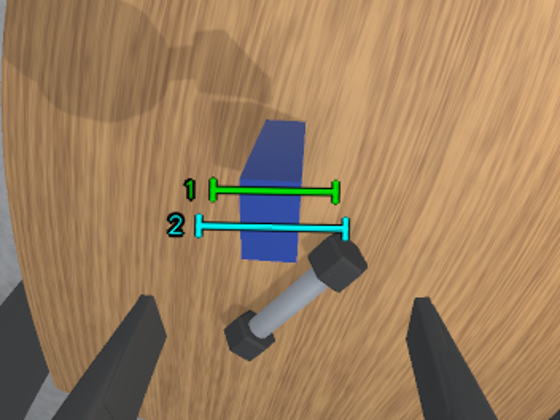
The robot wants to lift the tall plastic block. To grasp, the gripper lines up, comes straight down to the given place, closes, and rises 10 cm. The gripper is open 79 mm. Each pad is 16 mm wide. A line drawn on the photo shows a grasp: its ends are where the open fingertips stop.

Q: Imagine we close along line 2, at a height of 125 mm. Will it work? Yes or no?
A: No
